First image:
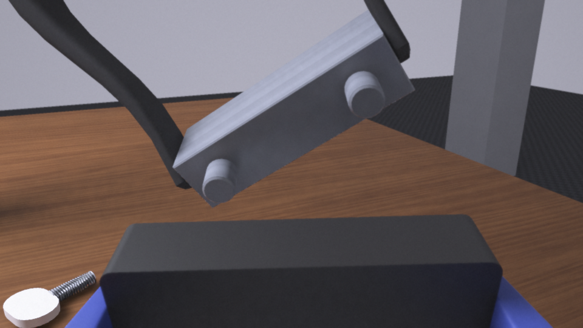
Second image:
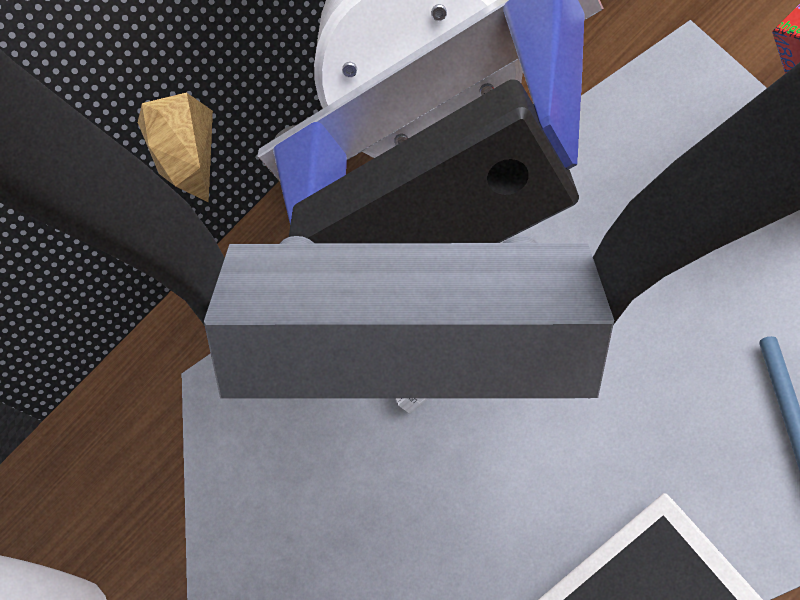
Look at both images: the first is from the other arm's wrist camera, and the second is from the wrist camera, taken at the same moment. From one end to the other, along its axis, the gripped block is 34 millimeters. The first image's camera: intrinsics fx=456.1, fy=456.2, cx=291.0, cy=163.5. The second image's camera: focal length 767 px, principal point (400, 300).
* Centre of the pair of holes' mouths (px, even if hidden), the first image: (302, 267)
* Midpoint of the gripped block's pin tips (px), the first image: (288, 149)
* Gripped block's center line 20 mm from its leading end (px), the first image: (288, 114)
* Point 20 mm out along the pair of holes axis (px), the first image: (300, 214)
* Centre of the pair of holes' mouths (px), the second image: (425, 221)
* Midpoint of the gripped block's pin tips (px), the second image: (408, 252)
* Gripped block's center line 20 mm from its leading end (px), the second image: (408, 311)
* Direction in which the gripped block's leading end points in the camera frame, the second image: [0.01, -0.61, 0.79]
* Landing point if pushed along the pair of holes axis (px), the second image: (404, 176)
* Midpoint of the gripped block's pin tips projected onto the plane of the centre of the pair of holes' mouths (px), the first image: (288, 214)

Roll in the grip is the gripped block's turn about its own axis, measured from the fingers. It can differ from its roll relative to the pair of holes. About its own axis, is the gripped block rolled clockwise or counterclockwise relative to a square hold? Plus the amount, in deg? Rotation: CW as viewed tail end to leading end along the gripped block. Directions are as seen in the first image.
0°

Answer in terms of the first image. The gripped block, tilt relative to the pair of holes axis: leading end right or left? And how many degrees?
Right, 1°

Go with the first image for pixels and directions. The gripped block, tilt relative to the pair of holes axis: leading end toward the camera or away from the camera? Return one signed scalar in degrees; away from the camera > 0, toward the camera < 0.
+4

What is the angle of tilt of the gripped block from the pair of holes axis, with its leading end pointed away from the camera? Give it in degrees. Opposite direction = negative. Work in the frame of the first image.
+4

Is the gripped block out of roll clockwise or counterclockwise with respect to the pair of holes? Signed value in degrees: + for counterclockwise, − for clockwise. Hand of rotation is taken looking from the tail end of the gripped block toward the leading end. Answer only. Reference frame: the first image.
-32

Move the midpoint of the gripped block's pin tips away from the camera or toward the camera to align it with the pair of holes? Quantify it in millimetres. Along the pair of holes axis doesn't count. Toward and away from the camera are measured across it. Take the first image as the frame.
Away, 13.7 mm

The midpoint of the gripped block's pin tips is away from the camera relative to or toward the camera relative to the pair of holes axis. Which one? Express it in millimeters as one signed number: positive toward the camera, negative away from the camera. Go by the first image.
+13.7

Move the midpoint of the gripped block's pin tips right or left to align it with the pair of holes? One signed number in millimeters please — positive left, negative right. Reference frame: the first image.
-2.6

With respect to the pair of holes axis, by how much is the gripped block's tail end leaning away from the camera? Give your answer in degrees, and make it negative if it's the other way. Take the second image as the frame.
-4

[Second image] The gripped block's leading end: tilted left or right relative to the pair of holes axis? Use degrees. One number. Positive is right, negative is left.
+1
